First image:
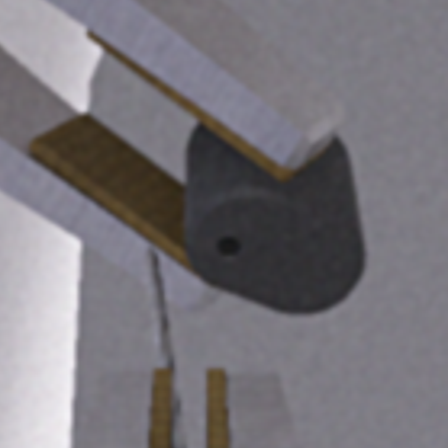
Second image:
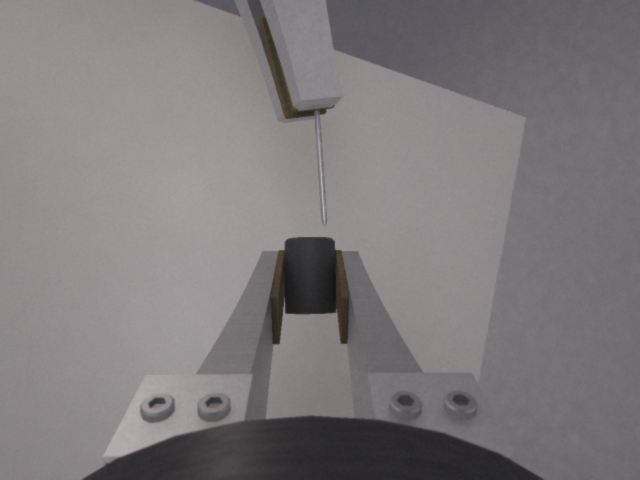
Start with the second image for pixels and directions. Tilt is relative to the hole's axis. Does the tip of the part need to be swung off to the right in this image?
No.
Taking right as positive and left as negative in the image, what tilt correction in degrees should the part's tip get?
-3°
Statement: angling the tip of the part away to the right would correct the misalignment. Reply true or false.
false
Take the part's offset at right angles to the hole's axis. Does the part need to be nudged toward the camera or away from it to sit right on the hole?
Away from it
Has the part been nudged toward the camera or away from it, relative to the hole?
Toward it
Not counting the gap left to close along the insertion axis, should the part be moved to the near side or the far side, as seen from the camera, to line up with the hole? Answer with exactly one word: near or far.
far
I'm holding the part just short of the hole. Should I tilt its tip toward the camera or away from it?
Away from the camera.
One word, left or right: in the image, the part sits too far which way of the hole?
right
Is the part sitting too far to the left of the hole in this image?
No
